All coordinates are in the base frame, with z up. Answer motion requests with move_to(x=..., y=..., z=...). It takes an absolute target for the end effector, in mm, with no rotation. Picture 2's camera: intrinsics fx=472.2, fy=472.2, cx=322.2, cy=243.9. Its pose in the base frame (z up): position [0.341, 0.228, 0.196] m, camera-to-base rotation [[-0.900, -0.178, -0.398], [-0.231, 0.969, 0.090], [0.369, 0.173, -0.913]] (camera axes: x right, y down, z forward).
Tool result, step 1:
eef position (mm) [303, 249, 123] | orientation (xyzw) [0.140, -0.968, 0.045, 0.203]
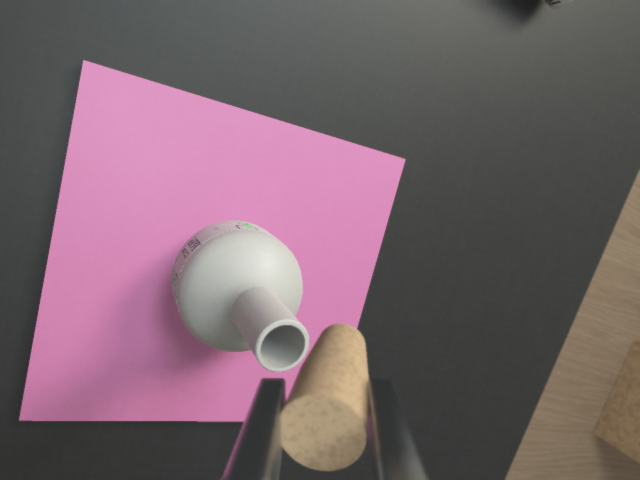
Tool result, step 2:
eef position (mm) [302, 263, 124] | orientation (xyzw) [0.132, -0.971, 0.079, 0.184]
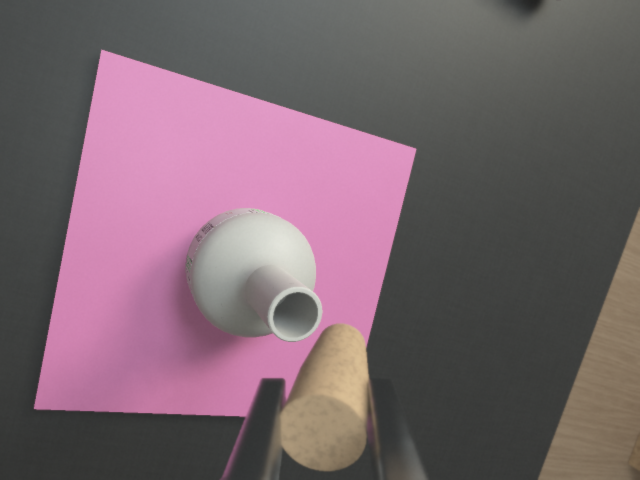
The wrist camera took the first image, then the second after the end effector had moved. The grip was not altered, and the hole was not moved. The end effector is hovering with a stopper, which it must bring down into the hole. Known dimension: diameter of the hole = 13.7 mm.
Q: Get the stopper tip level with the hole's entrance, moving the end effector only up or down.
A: move_to(x=302, y=263, z=88)

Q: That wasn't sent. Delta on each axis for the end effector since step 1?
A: [-1, 14, 1]
